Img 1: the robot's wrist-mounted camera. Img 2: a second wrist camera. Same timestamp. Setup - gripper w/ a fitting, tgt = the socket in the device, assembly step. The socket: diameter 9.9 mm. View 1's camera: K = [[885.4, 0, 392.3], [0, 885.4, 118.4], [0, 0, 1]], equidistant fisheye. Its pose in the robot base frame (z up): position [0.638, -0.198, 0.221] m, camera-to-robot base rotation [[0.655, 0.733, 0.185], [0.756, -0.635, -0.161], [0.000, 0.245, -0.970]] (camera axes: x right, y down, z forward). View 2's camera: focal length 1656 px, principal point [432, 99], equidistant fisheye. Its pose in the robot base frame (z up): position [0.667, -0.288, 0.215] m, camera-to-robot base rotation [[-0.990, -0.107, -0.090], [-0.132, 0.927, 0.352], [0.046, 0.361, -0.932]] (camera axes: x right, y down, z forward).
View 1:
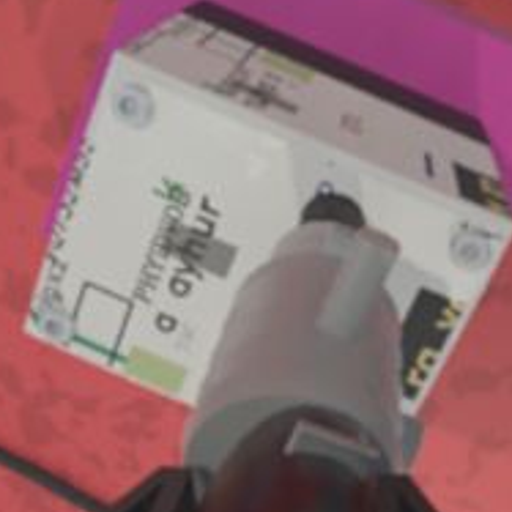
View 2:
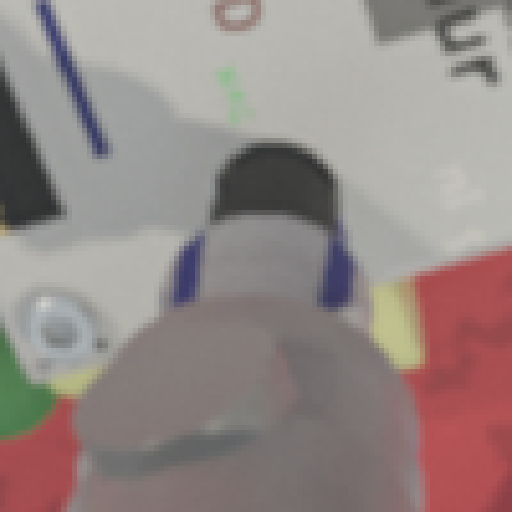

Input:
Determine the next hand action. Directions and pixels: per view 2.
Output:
It's lined up and straight, so push it straight in.
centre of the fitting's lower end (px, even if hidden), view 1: [332, 228]
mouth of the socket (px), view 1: [332, 223]
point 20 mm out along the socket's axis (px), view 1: [322, 280]
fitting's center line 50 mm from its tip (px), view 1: [298, 421]
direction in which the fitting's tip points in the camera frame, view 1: [0.00, -0.25, 0.97]
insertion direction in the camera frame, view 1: [0.00, -0.25, 0.97]
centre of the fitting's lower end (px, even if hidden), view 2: [275, 209]
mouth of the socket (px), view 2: [276, 200]
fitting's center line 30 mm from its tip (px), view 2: [255, 421]
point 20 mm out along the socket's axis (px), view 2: [264, 326]
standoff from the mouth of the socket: 2 mm
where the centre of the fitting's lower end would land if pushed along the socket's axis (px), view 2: [276, 200]
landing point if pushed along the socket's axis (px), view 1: [332, 223]
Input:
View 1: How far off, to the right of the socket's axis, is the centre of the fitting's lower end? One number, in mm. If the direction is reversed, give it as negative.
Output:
0
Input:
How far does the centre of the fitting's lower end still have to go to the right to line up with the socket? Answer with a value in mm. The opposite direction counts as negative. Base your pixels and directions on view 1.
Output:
0
